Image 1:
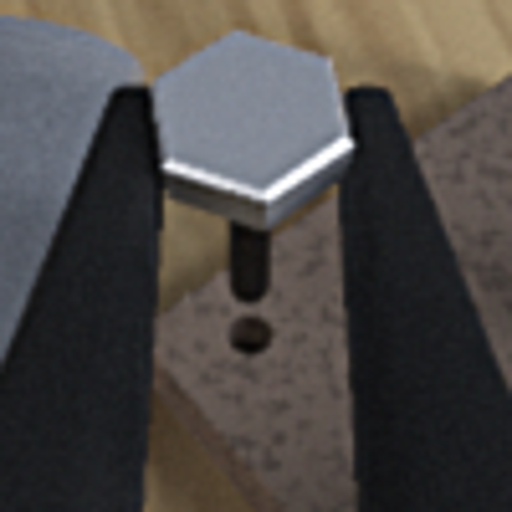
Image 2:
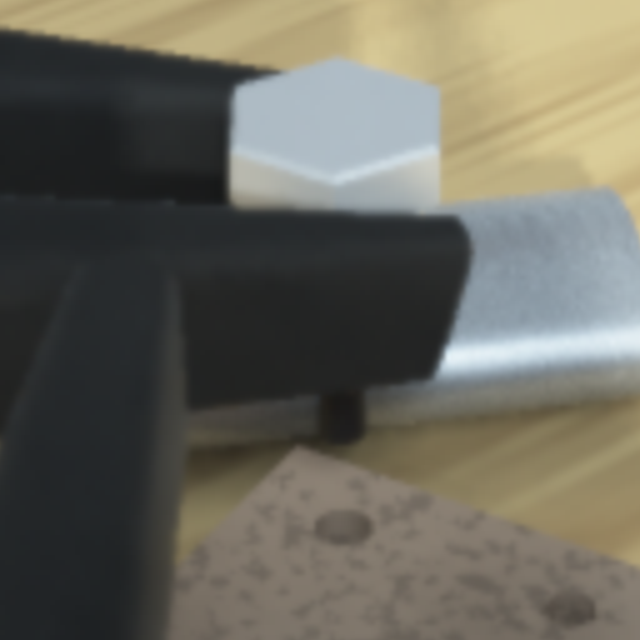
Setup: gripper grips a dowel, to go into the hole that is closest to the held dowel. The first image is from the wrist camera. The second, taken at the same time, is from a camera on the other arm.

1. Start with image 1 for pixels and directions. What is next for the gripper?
It's lined up and straight, so push it straight in.
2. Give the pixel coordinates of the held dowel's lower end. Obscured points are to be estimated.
[249, 285]
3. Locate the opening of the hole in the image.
[249, 334]
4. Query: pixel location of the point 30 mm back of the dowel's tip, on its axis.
[249, 122]
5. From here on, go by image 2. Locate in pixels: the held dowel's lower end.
[342, 430]
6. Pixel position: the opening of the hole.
[343, 527]
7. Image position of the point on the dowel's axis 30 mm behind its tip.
[336, 136]
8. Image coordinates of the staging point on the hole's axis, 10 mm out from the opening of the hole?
[342, 438]
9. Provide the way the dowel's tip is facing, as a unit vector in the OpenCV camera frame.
[-0.02, 0.80, 0.60]
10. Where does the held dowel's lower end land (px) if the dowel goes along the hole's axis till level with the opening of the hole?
[344, 527]
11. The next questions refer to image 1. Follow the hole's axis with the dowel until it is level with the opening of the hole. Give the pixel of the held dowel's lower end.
[249, 334]
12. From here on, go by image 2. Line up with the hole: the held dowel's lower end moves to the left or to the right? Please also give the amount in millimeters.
0 mm
